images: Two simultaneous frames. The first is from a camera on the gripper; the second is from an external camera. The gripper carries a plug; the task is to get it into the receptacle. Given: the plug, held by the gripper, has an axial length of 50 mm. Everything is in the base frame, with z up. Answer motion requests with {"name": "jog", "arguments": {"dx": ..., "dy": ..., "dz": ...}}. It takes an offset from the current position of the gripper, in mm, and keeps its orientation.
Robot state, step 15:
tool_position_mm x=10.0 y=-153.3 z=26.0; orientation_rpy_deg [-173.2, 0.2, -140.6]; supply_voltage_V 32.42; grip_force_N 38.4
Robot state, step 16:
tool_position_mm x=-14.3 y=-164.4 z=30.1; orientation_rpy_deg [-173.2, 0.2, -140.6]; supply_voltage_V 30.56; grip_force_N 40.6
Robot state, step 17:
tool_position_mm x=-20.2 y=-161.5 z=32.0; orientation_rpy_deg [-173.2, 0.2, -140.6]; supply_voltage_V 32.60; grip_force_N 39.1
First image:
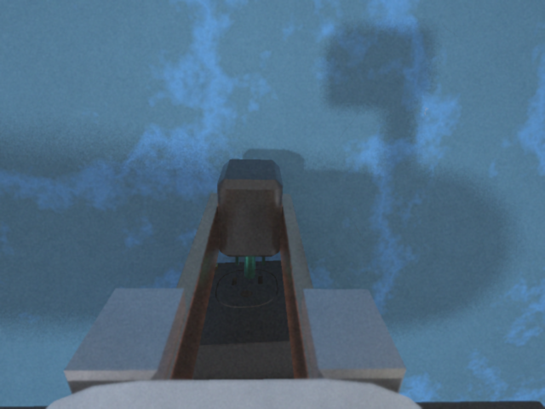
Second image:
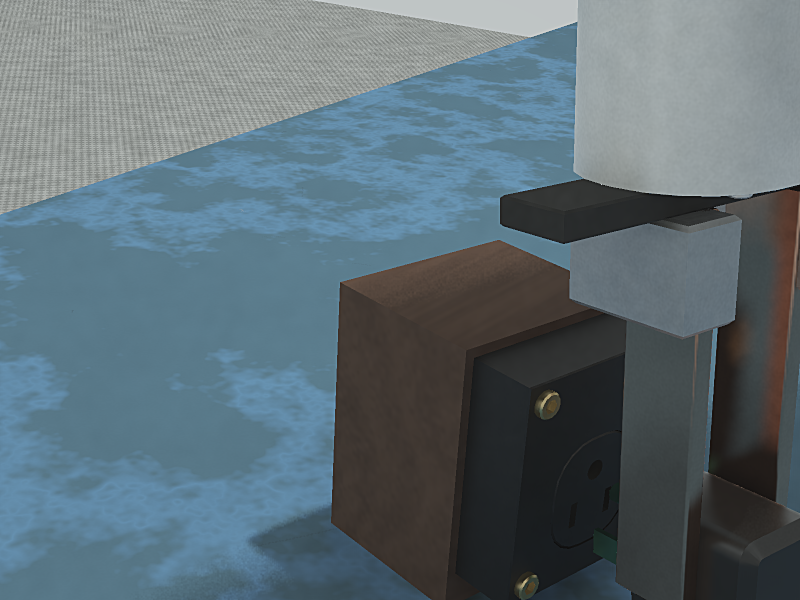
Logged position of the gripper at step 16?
x=-14.3 y=-164.4 z=30.1
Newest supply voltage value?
32.60 V
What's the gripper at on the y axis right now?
-161.5 mm
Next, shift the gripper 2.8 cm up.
{"name": "jog", "arguments": {"dx": 0.0, "dy": 0.0, "dz": 28.0}}
